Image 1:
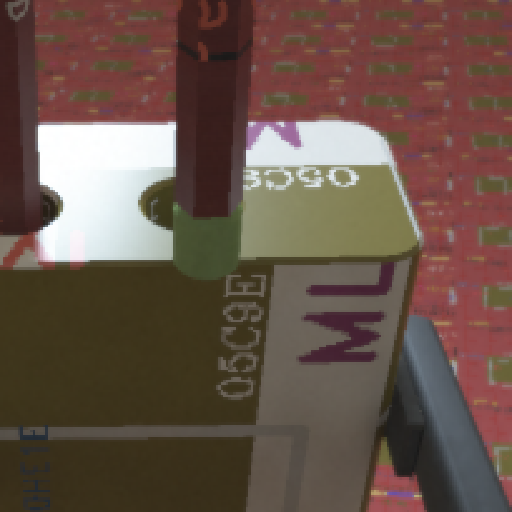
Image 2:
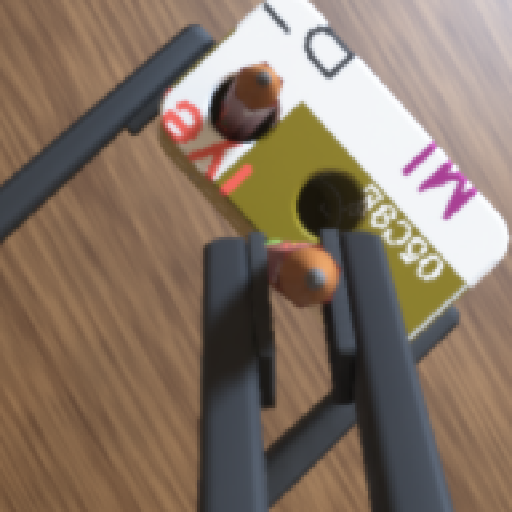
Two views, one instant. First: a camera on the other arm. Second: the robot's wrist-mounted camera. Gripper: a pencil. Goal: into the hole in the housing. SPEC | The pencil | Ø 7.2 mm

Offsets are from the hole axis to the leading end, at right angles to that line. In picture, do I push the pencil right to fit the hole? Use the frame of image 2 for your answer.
Yes

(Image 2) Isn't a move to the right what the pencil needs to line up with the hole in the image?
Yes

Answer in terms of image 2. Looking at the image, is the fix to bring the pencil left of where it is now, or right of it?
The fix is to bring it right.

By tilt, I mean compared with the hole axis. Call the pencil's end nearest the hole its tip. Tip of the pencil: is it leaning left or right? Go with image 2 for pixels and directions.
Right.

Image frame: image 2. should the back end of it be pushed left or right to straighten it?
right

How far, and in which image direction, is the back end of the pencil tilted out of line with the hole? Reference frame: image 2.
2° to the left

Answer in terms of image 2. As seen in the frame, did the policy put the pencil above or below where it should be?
Below

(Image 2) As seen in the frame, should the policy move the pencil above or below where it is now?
Above
